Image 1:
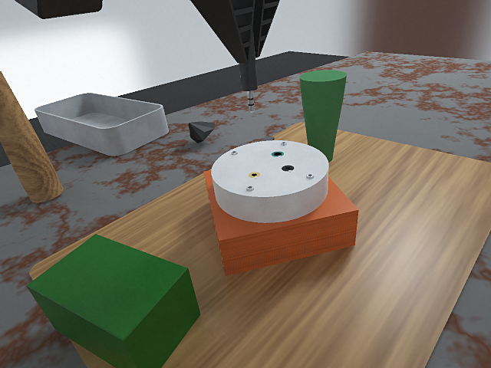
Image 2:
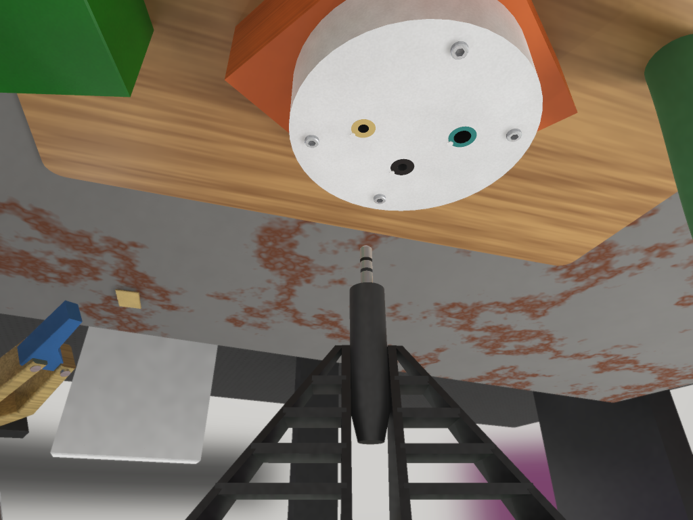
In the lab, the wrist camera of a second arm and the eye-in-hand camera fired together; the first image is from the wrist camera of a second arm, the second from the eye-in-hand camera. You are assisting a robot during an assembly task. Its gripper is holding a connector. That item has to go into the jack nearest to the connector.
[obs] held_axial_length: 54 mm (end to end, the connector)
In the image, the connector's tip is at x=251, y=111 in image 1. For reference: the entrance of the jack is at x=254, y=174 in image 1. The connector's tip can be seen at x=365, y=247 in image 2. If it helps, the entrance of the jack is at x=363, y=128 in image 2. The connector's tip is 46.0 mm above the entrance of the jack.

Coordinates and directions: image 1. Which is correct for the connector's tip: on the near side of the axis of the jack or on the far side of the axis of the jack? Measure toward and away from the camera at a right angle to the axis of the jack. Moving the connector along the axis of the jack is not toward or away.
Near side

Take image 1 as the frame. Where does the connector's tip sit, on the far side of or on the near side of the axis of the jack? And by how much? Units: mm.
1.4 mm to the near side

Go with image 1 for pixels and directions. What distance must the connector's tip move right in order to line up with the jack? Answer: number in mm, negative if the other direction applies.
-2.4
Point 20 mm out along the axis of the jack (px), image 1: x=251, y=149
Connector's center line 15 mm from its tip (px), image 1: x=249, y=87
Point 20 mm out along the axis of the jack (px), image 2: x=364, y=173
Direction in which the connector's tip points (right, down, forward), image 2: [0.00, -0.86, 0.51]
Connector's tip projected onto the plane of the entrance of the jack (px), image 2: x=362, y=134
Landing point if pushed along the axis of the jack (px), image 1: x=257, y=175
